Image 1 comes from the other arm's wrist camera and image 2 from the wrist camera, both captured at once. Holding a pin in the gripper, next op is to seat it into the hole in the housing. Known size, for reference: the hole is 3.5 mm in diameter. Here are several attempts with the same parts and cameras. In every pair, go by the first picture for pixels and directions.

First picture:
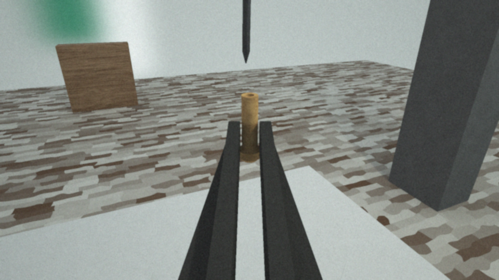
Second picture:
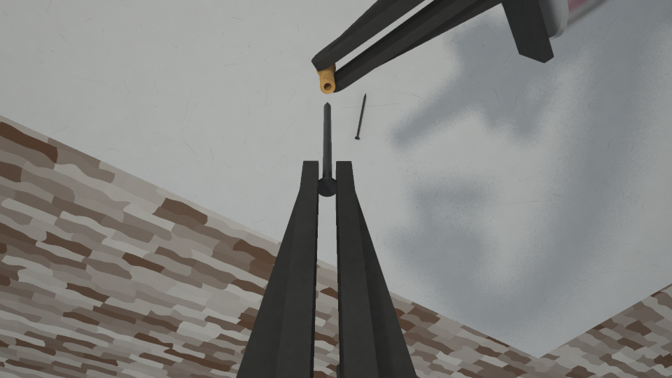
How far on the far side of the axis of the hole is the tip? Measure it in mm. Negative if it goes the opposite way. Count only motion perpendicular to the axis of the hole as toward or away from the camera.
2
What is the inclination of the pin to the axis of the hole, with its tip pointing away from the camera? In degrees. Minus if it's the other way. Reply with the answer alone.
-1.6
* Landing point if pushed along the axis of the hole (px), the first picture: (246,93)

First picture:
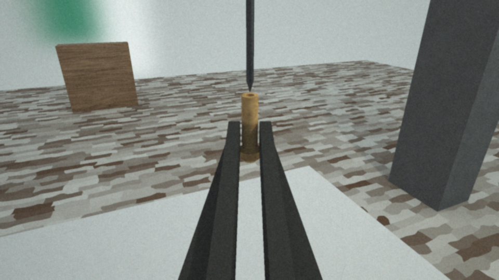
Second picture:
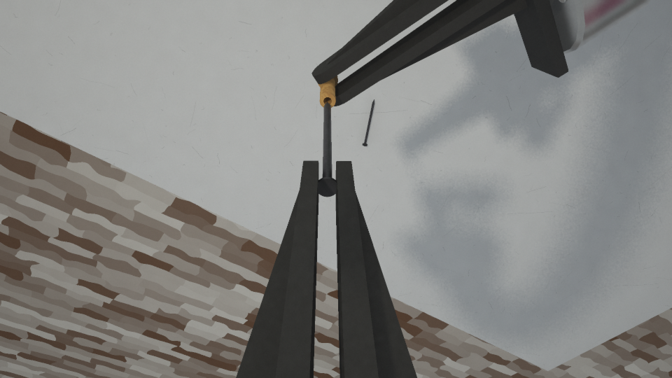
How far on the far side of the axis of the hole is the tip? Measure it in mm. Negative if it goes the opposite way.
0
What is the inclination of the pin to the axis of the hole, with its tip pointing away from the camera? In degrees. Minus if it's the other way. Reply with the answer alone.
0.0
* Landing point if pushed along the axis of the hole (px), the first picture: (250,95)

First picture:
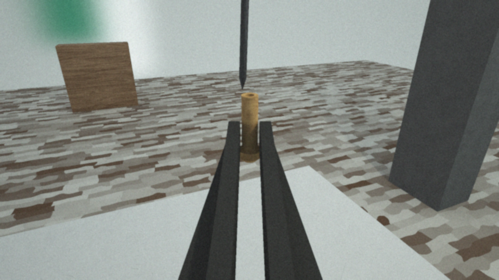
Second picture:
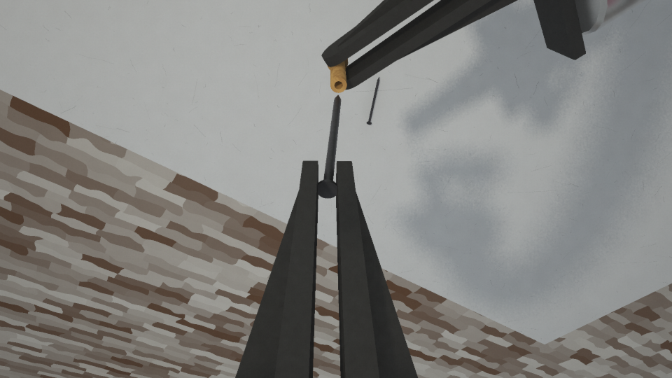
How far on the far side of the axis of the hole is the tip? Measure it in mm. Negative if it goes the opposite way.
2
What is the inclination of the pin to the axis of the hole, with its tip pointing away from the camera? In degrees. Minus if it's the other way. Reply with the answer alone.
-3.5
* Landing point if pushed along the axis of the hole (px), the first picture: (242,93)

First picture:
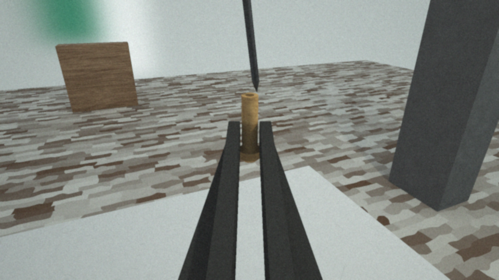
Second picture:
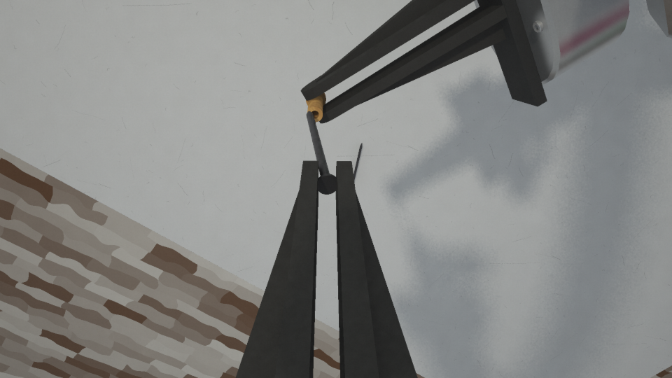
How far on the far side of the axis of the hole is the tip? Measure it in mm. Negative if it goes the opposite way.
1
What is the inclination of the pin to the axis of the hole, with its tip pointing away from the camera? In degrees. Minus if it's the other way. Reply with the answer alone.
4.3
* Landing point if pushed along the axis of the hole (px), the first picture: (256,94)

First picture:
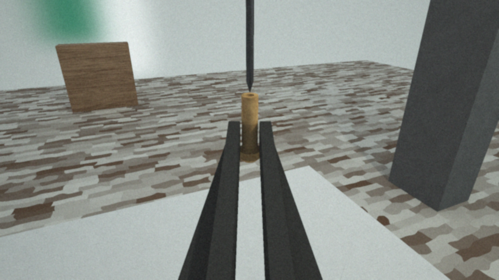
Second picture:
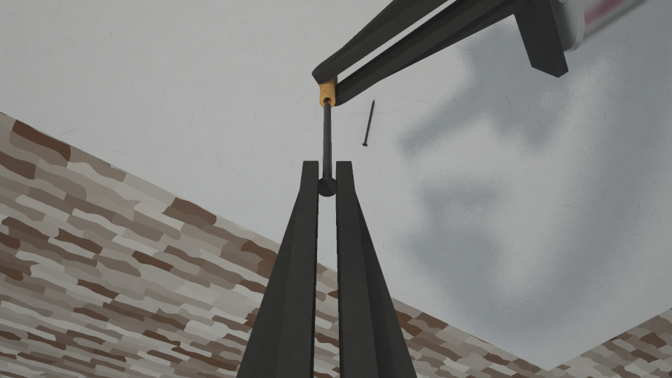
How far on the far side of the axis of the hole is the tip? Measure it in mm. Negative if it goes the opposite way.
0
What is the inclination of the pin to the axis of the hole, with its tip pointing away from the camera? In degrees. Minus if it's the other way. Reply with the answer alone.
0.0
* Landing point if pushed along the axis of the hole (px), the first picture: (249,95)

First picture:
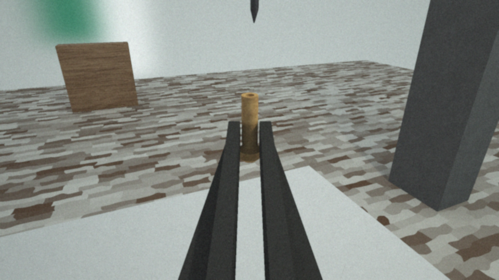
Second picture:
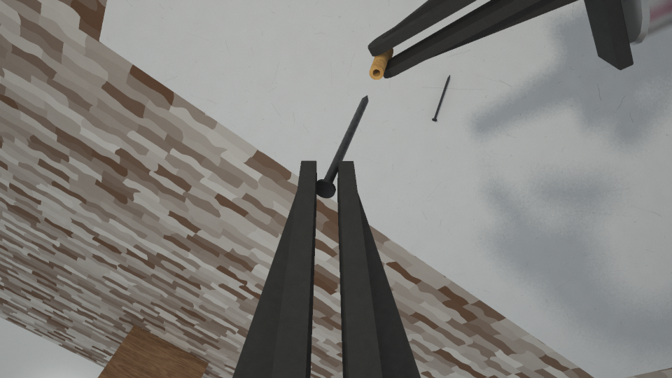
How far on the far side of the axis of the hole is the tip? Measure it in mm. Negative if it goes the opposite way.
-1
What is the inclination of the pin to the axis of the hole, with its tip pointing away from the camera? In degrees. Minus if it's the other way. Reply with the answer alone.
-2.1
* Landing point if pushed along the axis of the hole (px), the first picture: (253,95)
